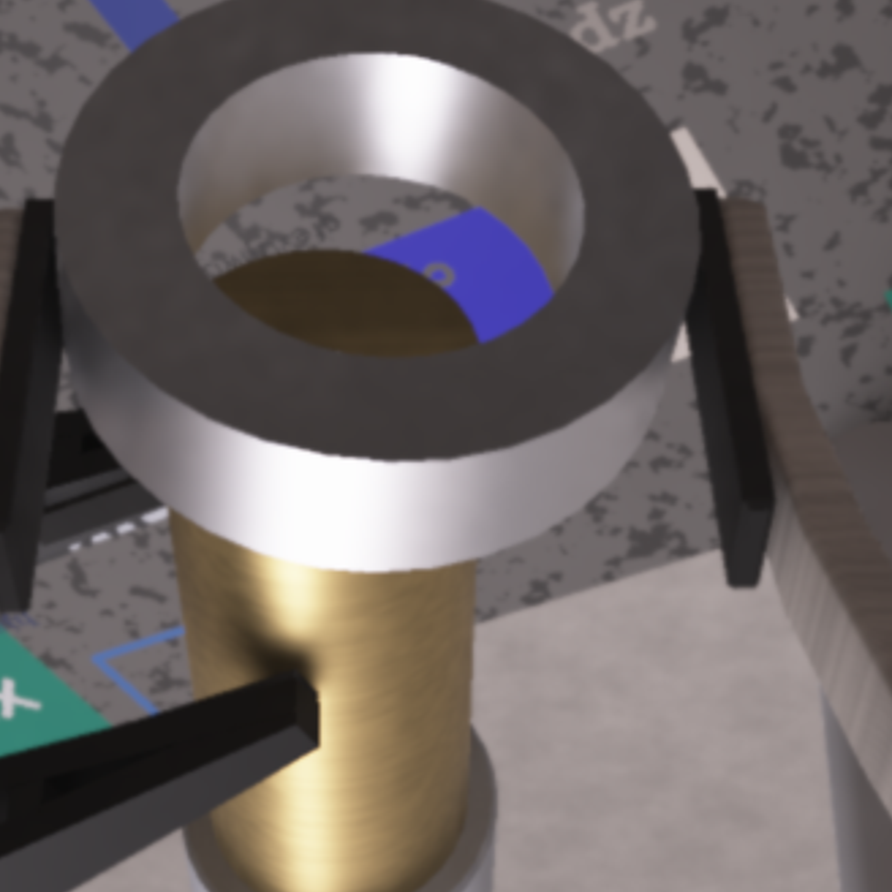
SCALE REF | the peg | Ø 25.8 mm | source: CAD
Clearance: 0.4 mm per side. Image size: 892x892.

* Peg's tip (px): (317, 366)
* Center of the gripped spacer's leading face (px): (371, 313)
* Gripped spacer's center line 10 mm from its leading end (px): (381, 220)
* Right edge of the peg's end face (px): (483, 359)
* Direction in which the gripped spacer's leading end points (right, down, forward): [-0.14, 0.64, 0.76]
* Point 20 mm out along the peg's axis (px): (308, 177)
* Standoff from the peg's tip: 13.8 mm
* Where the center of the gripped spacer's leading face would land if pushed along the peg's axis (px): (374, 439)
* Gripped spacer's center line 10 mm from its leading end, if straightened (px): (369, 211)
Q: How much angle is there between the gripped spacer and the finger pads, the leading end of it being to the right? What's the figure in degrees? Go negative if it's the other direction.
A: -5
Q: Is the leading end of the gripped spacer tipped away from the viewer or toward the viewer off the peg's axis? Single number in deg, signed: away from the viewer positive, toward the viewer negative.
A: +5
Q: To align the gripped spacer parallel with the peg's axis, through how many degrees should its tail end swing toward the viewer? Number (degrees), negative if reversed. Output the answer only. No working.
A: -5
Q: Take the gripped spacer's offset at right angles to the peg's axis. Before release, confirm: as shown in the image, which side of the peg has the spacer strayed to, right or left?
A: Right
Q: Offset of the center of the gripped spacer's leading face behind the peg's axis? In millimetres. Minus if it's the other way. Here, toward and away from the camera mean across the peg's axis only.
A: -7.6
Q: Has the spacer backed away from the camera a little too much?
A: No
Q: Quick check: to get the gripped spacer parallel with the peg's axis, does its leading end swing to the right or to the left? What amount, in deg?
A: 5° right
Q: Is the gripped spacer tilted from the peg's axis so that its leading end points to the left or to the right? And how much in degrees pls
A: 5° left
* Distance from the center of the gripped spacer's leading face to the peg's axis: 8.6 mm
